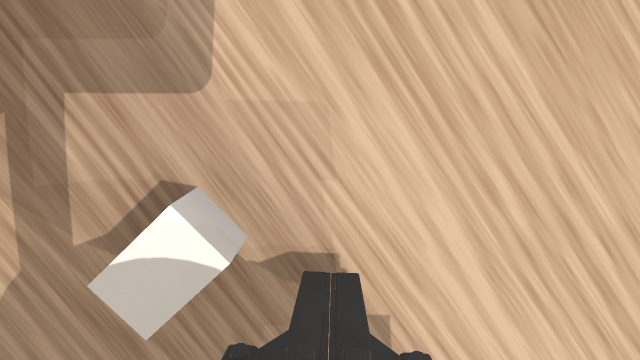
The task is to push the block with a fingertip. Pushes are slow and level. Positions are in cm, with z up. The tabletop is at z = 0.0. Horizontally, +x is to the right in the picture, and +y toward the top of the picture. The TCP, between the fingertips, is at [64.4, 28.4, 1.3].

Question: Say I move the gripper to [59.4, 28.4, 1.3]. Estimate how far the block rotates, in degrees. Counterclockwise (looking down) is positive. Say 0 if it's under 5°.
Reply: -25
